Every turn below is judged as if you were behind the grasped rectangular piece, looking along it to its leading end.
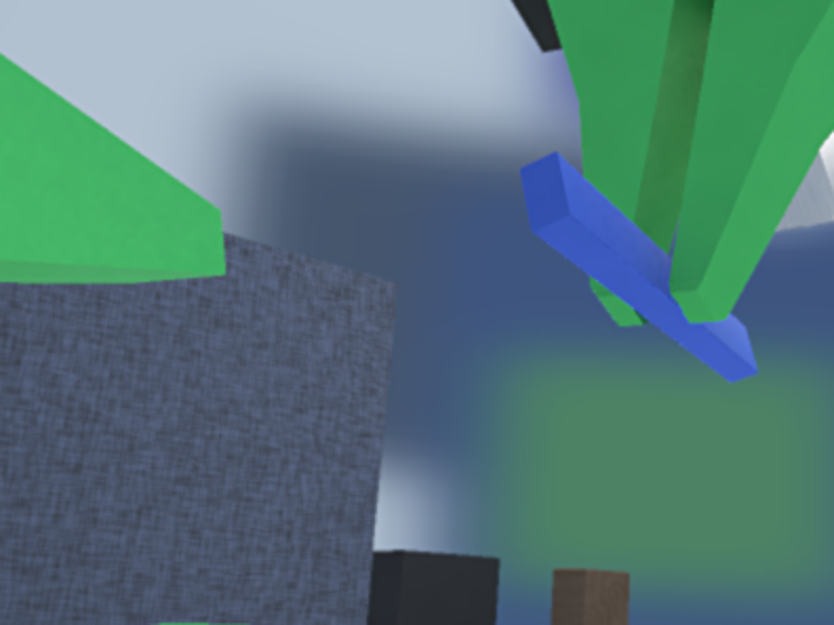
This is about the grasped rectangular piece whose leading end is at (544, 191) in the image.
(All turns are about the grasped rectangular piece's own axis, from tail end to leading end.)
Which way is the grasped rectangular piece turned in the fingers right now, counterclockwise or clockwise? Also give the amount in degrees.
19° clockwise

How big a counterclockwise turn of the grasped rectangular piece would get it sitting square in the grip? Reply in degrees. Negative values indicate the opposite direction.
19
